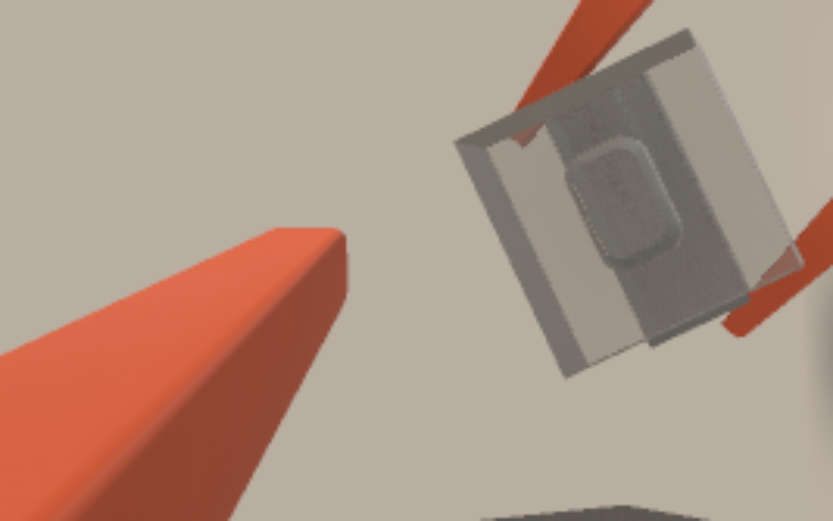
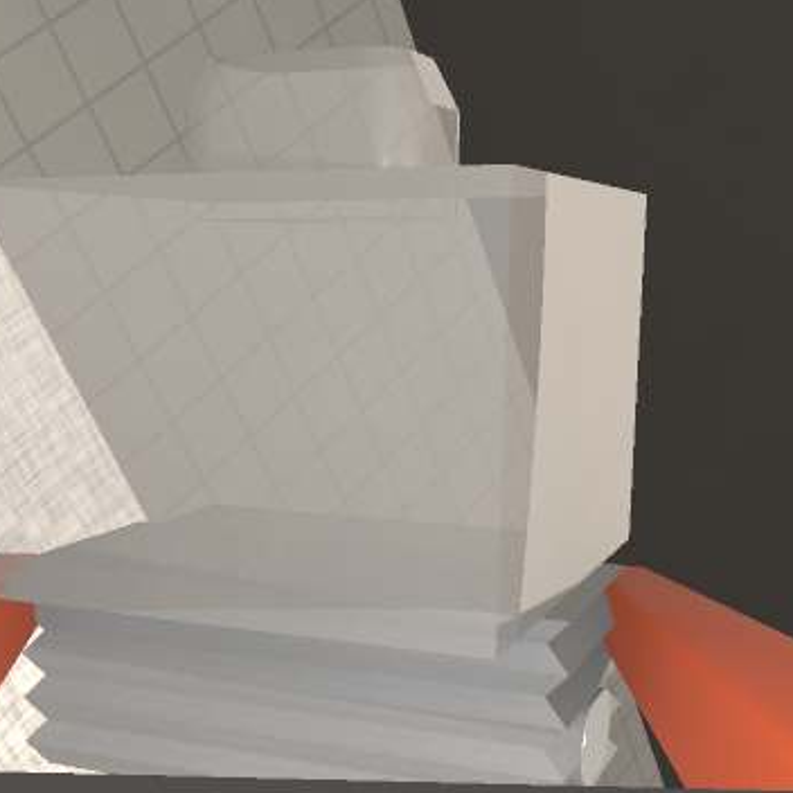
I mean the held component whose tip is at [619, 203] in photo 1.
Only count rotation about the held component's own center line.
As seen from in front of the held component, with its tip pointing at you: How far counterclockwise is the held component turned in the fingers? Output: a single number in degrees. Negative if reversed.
-23
